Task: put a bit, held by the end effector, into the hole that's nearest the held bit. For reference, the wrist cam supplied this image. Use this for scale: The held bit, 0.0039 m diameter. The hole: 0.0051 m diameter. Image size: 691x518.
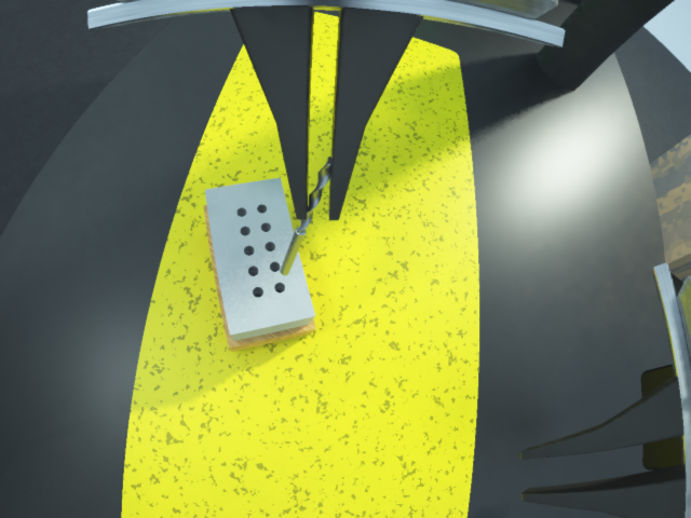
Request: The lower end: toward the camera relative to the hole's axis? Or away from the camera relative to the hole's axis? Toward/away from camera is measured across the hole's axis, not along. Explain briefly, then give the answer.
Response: Lower end at [284, 272], hole at [279, 287]
Gap along the axis ≈ 29.8 mm
Pushed straight in, it lands at [279, 291]
Its miss has a component of 3.8 px toward the camera
Scale that way ≈ 2.04 px/mm
Offset = 3.8 / 2.04 = 1.9 mm
Final answer: toward

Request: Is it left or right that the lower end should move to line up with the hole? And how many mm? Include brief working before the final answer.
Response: Lower end at [284, 272], hole at [279, 287]
Gap along the axis ≈ 29.8 mm
Pushed straight in, it lands at [279, 291]
Its miss has a component of 0.9 px right
Scale that way ≈ 2.12 px/mm
Offset = 0.9 / 2.12 = 0.4 mm
Final answer: left, 0.4 mm

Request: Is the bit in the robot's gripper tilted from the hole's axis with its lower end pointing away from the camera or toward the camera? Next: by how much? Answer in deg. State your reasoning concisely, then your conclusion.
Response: If it were straight, the bit would be seen about 18° from end-on
It's seen about 37° from end-on
Its upper end leans 37 - 18 = 19° away from the camera, so its lower end points toward the camera
Final answer: toward, 19°

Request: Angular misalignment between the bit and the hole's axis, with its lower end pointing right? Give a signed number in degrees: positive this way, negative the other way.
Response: -5
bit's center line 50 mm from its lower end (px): [322, 178]
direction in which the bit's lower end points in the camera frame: [-0.36, 0.59, 0.72]
